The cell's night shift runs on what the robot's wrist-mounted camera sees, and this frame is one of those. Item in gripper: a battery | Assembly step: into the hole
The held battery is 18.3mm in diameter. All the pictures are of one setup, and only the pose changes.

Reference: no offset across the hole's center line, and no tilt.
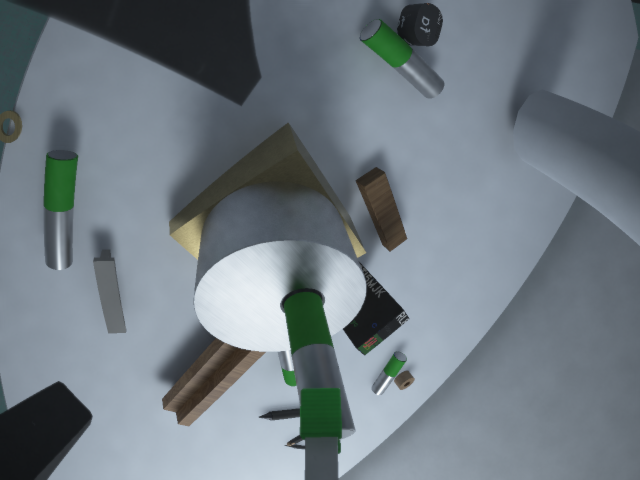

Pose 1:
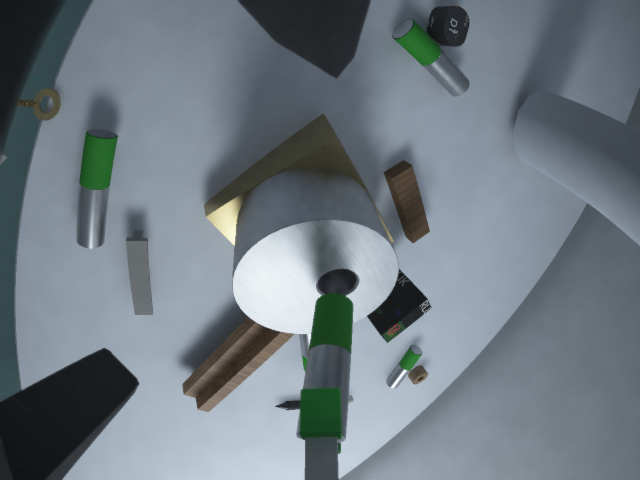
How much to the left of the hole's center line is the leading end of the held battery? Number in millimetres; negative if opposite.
4.0
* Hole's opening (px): (337, 284)
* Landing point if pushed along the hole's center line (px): (330, 289)

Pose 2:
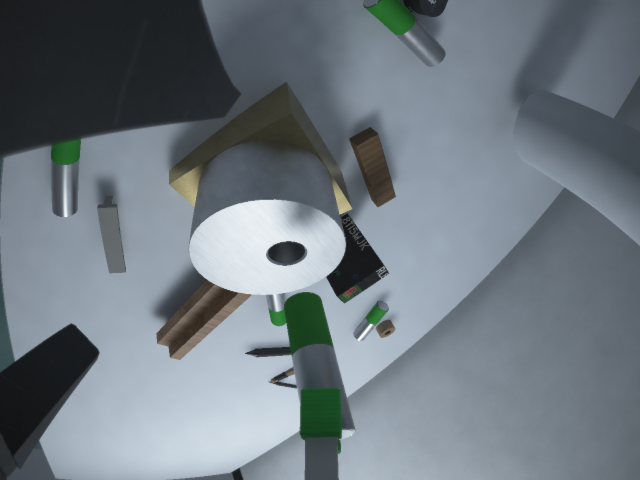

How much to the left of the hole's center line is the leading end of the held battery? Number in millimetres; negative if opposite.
-5.2
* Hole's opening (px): (286, 254)
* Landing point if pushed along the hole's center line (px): (296, 253)

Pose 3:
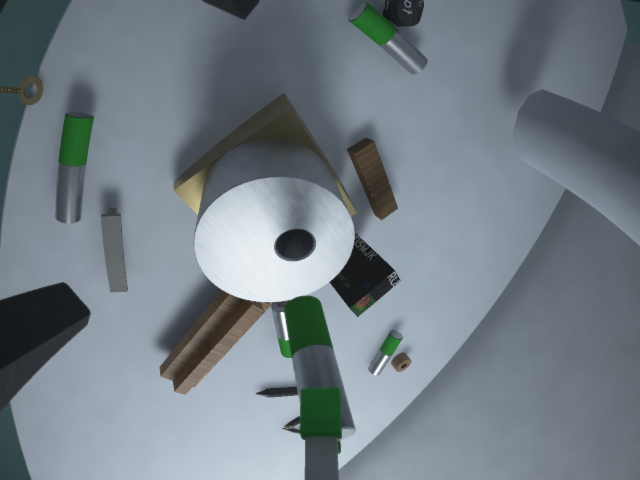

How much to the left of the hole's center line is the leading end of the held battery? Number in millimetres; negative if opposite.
2.5
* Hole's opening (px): (295, 245)
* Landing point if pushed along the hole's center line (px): (294, 267)

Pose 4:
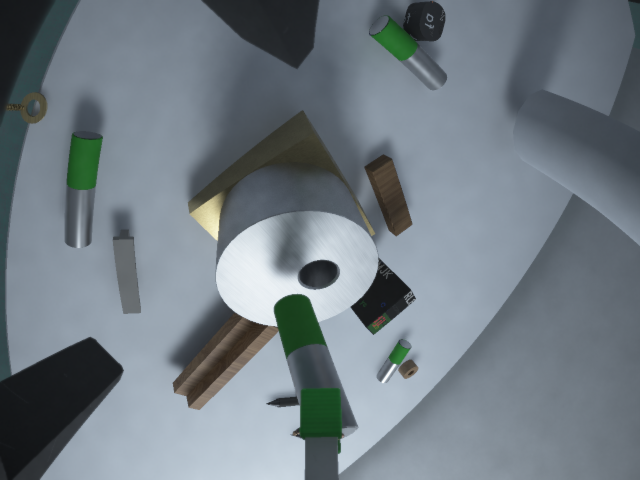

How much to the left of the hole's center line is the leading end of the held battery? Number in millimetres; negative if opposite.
16.1
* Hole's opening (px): (319, 275)
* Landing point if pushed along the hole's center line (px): (288, 283)

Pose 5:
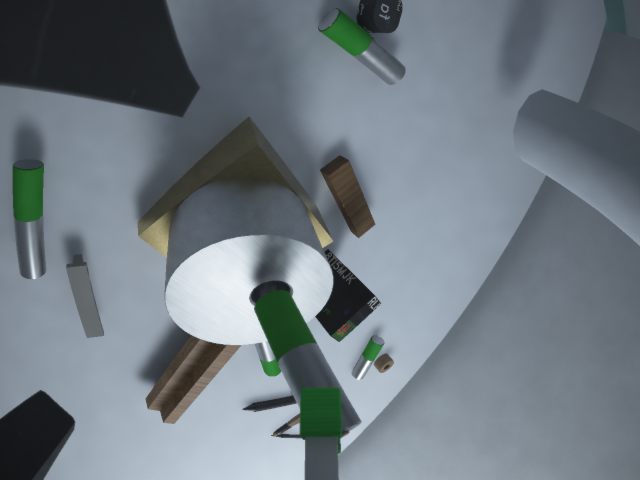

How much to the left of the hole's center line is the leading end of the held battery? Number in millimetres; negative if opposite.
0.2
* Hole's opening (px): (271, 295)
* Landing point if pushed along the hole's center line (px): (269, 288)

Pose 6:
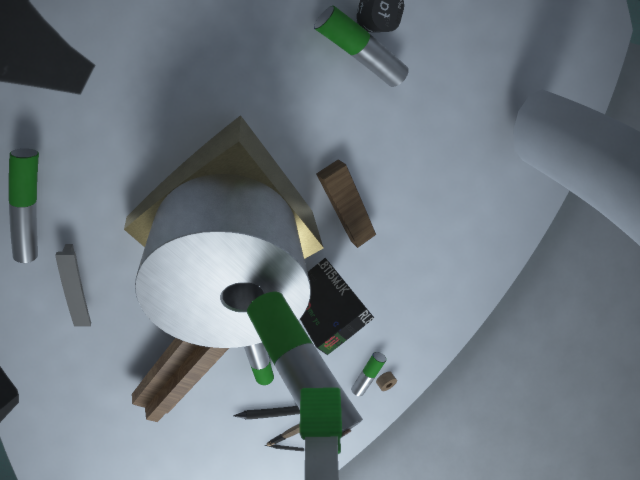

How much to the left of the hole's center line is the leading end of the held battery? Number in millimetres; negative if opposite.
-9.8
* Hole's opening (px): (243, 298)
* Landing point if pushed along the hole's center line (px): (264, 294)

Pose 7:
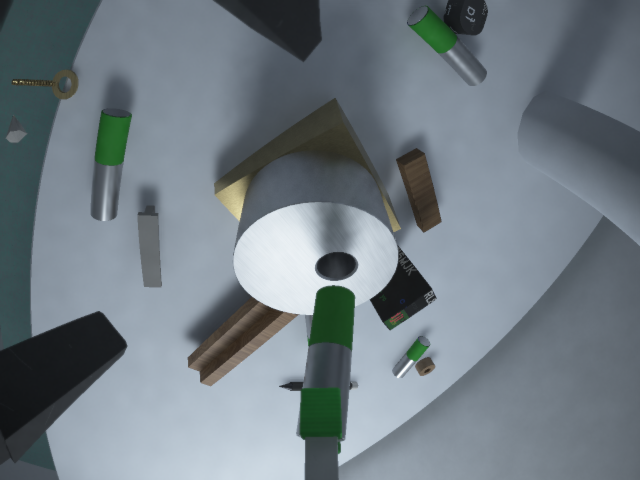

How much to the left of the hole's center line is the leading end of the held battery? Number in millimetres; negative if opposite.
2.1
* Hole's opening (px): (336, 267)
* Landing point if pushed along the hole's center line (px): (332, 267)
